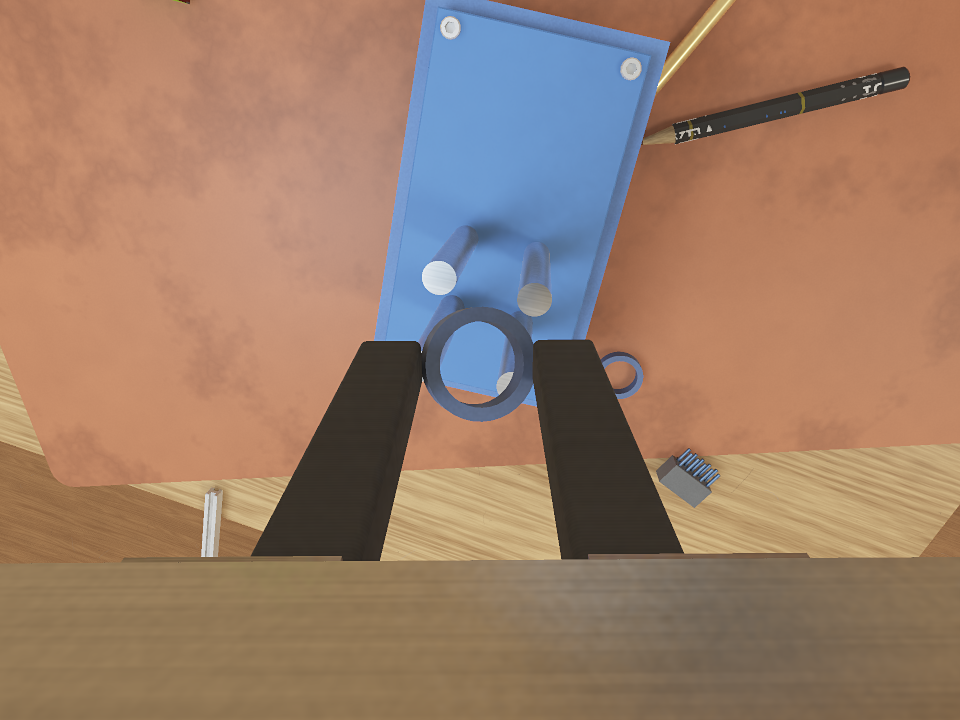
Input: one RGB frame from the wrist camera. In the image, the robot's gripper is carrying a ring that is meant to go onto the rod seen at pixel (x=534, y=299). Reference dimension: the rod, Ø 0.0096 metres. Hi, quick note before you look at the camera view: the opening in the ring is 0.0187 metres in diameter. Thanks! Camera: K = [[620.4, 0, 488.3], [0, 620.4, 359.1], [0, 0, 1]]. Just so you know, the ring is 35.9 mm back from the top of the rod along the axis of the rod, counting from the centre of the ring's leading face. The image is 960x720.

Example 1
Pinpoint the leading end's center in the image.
(475, 362)

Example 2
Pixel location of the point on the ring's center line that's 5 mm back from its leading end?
(480, 364)

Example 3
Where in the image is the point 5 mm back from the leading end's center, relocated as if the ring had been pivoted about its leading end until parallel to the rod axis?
(472, 371)

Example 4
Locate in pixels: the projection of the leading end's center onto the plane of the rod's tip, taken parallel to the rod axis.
(488, 316)

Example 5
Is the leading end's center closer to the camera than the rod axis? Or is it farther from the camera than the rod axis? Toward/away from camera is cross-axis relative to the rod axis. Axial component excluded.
Farther

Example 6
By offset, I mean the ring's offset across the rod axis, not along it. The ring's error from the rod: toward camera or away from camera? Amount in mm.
Away from camera, 6.9 mm.

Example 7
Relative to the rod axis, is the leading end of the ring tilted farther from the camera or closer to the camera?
Farther

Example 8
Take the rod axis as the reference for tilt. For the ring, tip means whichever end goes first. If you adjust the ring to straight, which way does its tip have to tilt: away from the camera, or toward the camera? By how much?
Toward the camera, 21 degrees

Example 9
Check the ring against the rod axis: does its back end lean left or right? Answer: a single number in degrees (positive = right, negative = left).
17

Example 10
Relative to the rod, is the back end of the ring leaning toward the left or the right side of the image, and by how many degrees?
Toward the right side, 17 degrees
